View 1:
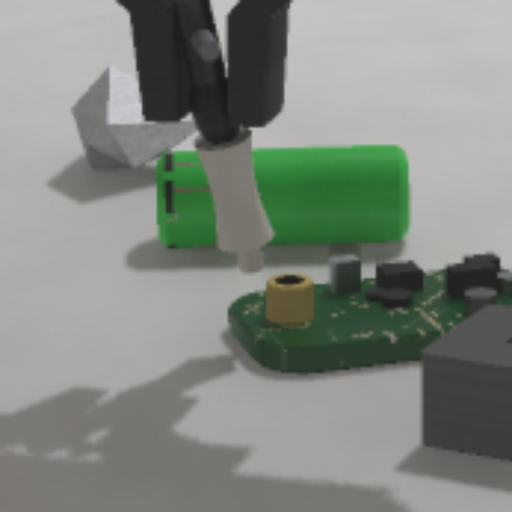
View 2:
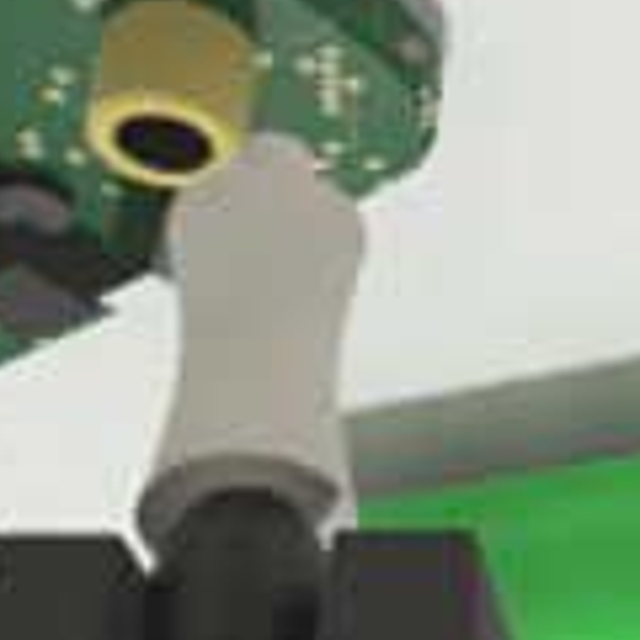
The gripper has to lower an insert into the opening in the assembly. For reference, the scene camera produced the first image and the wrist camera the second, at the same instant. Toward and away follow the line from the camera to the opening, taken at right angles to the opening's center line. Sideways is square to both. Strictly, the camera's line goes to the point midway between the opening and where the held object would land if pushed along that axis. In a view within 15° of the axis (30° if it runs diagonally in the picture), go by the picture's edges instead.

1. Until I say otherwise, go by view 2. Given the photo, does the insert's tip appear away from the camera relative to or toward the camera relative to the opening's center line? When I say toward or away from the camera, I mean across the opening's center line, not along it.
Toward
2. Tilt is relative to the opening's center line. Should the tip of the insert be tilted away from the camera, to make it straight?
No
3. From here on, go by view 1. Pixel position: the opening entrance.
(289, 280)
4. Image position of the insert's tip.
(252, 268)
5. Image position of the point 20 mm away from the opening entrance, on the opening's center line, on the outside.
(287, 186)
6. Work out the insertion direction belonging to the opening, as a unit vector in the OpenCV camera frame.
[0.03, 0.95, 0.32]
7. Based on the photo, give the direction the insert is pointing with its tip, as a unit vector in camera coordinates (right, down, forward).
[0.21, 0.87, 0.45]
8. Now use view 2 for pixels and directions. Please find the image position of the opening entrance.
(163, 144)
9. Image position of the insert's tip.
(274, 162)
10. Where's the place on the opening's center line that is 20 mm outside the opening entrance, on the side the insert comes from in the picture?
(113, 411)
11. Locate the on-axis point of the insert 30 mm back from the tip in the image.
(247, 526)
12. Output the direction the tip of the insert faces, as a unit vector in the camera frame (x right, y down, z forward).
[-0.13, -0.76, 0.64]
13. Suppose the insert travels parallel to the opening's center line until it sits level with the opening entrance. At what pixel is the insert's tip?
(279, 131)
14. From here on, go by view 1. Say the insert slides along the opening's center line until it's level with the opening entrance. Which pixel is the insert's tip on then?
(252, 279)
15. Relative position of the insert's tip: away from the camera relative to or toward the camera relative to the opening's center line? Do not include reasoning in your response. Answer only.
Away
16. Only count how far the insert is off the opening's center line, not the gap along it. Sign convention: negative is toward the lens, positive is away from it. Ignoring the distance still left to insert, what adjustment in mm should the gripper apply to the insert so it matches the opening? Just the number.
-1.1
